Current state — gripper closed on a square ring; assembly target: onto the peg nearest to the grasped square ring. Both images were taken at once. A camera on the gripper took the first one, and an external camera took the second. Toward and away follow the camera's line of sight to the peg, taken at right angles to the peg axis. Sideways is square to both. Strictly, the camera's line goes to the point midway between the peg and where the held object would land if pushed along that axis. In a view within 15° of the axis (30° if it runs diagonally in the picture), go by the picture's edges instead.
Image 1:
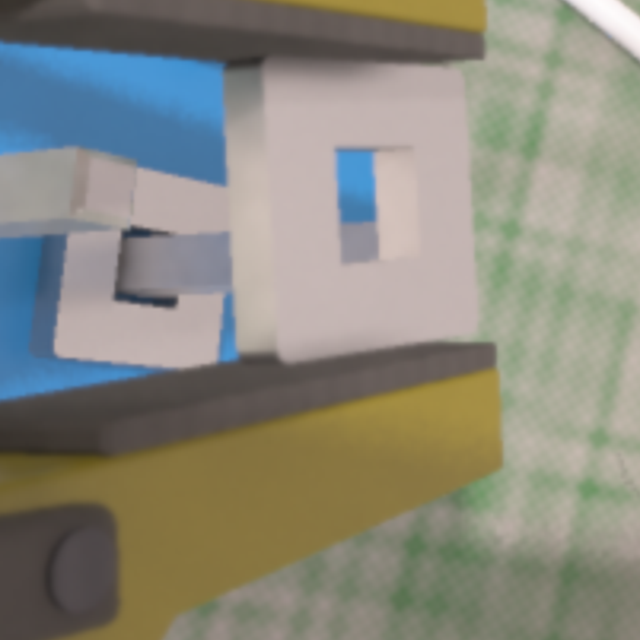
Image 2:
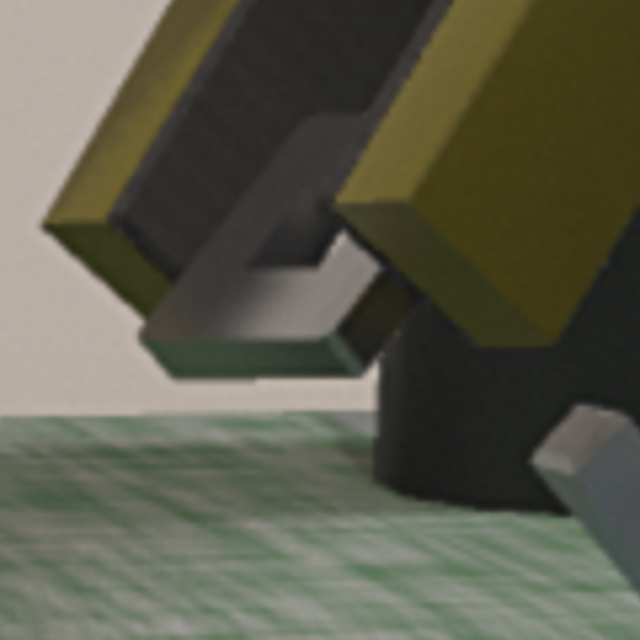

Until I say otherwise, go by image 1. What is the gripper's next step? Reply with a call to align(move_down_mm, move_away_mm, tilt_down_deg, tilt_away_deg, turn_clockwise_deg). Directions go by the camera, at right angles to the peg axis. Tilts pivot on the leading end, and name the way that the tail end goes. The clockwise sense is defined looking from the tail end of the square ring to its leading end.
align(-3.3, -4.0, 0, 0, 11)
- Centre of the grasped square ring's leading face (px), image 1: (337, 207)
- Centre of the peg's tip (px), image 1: (110, 187)
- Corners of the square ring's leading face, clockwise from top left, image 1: (218, 59), (424, 73), (439, 333), (234, 365)
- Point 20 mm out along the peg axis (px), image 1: (277, 173)
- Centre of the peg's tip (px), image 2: (573, 432)
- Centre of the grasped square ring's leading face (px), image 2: (351, 267)
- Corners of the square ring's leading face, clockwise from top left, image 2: (340, 159), (539, 149), (363, 382), (166, 383)
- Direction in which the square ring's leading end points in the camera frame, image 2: [0.53, 0.68, 0.52]
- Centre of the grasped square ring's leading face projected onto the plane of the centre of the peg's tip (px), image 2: (518, 471)
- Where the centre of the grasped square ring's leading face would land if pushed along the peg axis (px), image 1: (151, 221)
